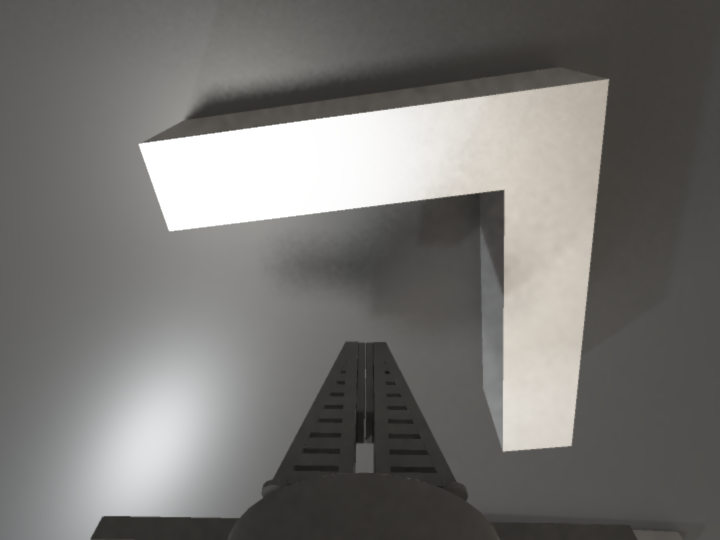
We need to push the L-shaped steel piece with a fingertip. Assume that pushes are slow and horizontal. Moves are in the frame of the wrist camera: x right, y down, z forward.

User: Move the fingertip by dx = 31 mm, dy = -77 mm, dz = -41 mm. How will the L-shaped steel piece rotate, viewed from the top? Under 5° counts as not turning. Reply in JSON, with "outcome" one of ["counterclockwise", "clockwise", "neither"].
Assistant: {"outcome": "clockwise"}

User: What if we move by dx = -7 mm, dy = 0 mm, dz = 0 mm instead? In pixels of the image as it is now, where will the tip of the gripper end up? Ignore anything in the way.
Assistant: (345, 357)

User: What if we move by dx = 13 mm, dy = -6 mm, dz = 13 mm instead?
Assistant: (400, 334)

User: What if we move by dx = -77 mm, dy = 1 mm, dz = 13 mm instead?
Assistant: (154, 352)
